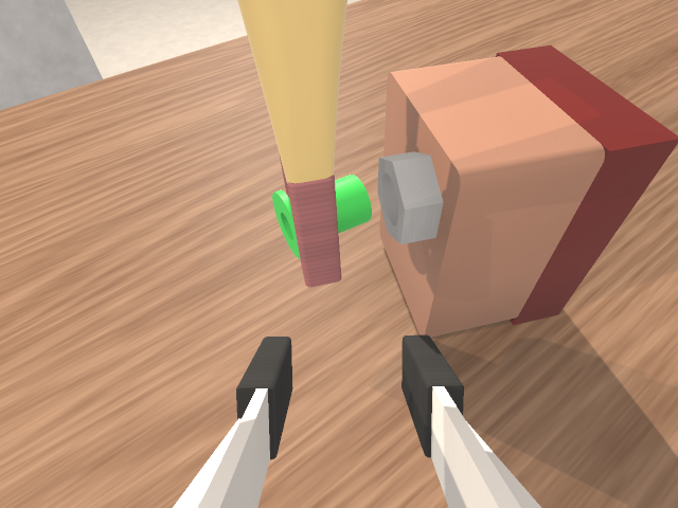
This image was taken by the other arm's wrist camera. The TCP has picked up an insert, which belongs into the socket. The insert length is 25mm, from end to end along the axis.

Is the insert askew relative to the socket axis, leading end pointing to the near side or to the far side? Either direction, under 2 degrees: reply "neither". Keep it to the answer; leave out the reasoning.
Far side
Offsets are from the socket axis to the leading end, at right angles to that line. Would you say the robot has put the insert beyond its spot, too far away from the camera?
No
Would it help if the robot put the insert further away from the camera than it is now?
Yes
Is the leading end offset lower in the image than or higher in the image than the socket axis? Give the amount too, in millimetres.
Higher, 2.3 mm
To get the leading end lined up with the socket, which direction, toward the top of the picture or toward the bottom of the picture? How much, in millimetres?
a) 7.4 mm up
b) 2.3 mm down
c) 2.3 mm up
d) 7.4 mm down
b
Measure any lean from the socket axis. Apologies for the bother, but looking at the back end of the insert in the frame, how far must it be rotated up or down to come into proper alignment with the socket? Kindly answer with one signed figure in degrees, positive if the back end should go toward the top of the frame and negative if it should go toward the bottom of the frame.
+10°
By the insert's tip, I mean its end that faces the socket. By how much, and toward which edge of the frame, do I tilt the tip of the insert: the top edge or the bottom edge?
10° toward the bottom edge
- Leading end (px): (358,198)
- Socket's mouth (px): (389,200)
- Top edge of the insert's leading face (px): (350,174)
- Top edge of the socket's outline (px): (385,173)
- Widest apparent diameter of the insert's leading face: 50 px
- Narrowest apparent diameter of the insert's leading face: 19 px
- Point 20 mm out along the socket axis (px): (331,210)
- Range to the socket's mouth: 13.7 cm
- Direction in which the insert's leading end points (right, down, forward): [0.88, -0.38, 0.29]
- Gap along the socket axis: 11.2 mm
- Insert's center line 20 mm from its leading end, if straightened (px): (296,209)
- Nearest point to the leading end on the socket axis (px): (357,206)
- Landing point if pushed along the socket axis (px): (392,192)
